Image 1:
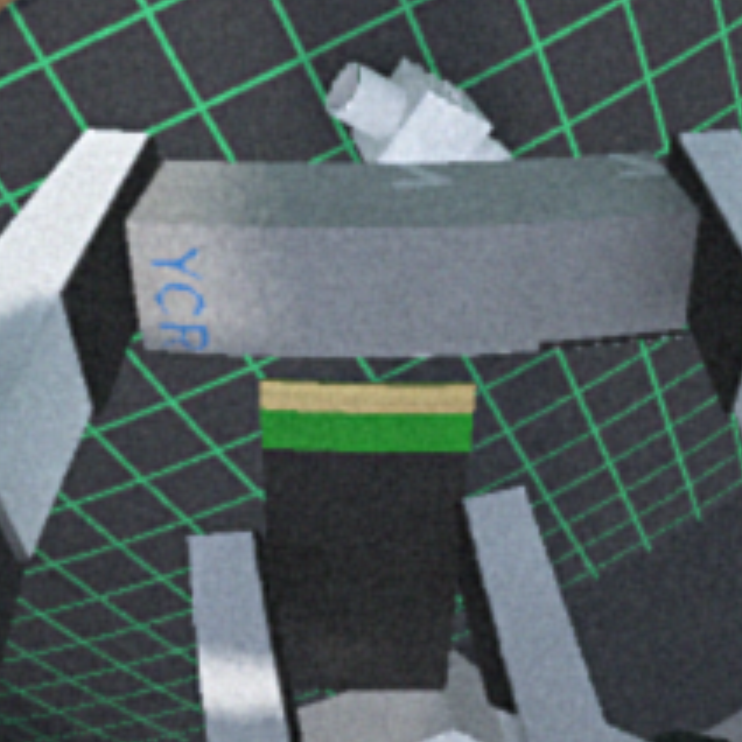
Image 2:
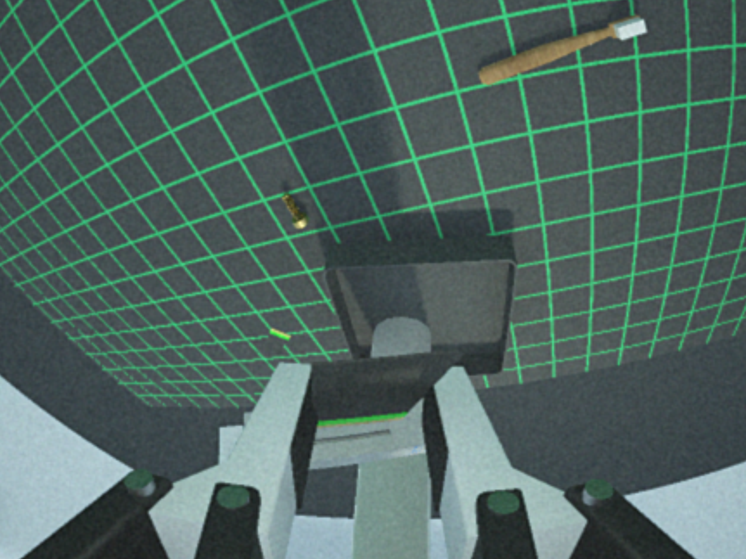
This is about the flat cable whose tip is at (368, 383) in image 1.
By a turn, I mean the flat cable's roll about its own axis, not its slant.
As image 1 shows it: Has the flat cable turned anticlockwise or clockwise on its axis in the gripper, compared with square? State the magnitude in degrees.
clockwise, 9 degrees
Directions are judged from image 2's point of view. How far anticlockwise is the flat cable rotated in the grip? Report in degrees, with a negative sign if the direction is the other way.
+9
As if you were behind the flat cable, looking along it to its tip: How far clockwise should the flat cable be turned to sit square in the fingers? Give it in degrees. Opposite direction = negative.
+9
